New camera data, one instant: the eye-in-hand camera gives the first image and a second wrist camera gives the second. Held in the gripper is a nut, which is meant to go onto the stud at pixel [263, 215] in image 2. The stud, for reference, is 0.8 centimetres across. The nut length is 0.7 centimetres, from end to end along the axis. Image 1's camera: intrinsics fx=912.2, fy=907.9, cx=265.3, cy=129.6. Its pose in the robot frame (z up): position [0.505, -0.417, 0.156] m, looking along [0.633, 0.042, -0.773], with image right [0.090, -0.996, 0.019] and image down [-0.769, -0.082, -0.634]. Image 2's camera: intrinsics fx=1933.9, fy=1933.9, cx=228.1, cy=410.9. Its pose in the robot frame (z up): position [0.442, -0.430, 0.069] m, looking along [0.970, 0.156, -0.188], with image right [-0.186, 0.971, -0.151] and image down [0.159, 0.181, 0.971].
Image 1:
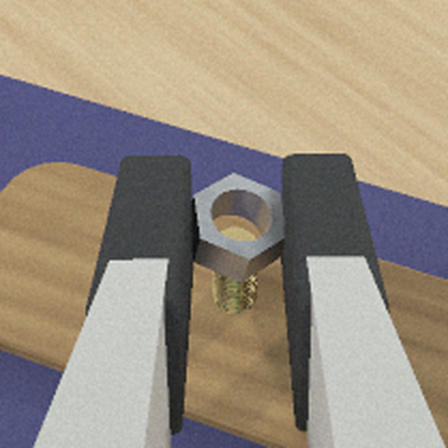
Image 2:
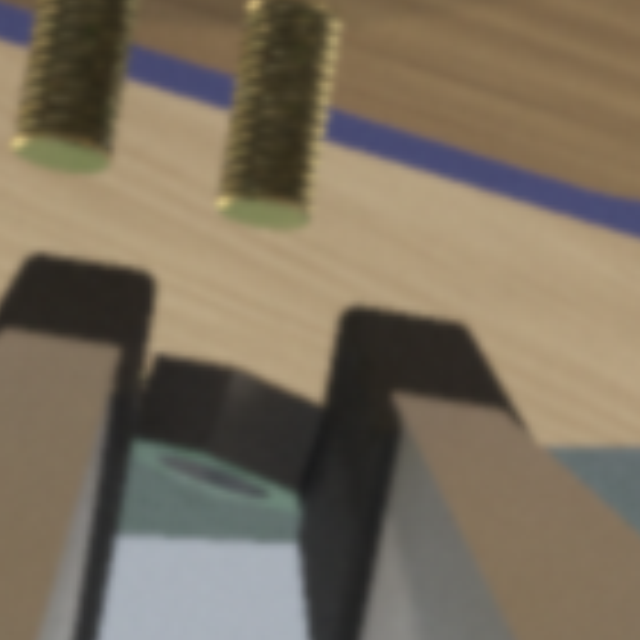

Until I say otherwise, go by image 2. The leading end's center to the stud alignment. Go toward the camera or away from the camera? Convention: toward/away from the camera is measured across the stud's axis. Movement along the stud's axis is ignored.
Away

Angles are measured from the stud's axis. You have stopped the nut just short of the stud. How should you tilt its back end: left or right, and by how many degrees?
Right, 11°

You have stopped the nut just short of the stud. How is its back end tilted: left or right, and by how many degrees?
Left, 11°
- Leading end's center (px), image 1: (233, 240)
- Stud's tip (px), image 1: (234, 245)
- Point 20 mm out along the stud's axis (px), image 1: (233, 175)
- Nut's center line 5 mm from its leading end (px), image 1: (239, 221)
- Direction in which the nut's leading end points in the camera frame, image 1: [-0.20, 0.62, 0.75]
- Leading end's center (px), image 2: (243, 389)
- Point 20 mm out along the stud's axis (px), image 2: (224, 463)
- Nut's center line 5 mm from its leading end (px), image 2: (221, 453)
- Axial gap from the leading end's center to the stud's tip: 15.9 mm
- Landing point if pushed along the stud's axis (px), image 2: (275, 182)
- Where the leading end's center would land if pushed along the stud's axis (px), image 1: (233, 292)
